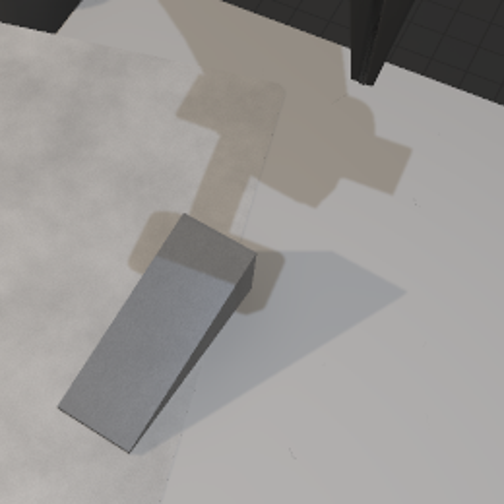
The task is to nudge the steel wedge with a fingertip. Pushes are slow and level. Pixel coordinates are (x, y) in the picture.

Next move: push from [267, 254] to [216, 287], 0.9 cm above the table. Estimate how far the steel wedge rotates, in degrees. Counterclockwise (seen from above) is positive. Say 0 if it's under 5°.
0
